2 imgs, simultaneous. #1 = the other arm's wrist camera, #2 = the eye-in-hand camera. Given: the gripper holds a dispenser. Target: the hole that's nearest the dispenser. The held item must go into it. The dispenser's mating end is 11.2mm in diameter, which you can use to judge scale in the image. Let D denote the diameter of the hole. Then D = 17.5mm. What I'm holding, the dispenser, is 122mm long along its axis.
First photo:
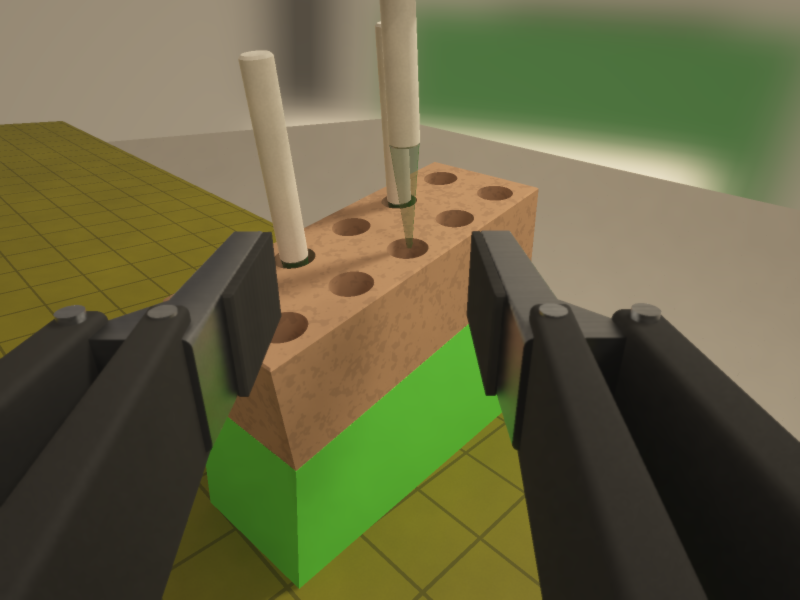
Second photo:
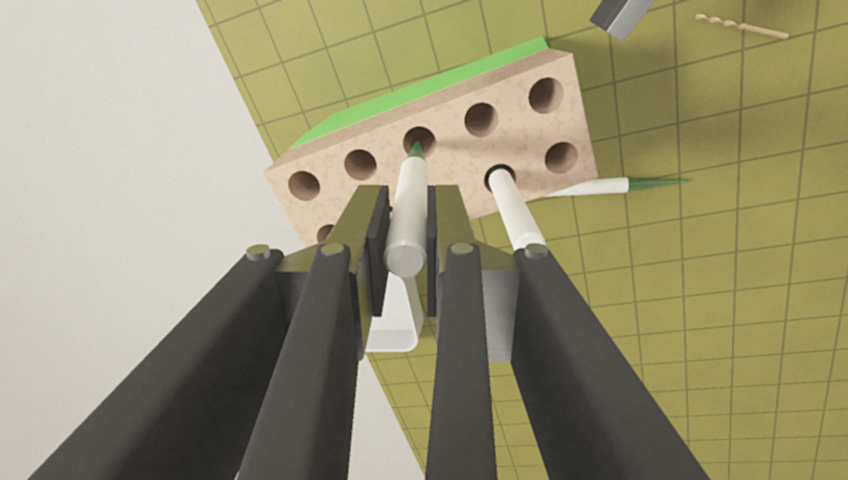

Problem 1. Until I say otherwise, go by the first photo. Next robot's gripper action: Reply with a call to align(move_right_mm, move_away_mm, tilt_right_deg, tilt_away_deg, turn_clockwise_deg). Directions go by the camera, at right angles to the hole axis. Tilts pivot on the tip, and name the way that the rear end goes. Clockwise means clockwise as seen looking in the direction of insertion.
align(-0.8, -0.5, 0, 0, 0)
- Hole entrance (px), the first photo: [407, 248]
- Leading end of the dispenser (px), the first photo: [409, 247]
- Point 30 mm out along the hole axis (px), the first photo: [404, 180]
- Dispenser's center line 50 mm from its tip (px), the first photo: [403, 127]
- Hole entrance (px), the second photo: [419, 143]
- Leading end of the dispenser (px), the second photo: [417, 143]
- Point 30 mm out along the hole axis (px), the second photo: [418, 159]
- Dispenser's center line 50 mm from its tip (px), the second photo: [414, 174]
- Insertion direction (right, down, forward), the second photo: [0.00, -0.45, 0.89]
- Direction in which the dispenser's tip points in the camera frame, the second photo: [0.00, -0.45, 0.89]
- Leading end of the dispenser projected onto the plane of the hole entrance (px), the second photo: [417, 143]
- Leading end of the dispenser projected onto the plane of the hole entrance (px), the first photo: [409, 247]

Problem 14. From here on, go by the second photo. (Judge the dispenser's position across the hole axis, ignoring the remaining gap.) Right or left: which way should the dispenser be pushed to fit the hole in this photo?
It should be pushed to the right.

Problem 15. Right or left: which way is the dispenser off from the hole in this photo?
It's off to the left.
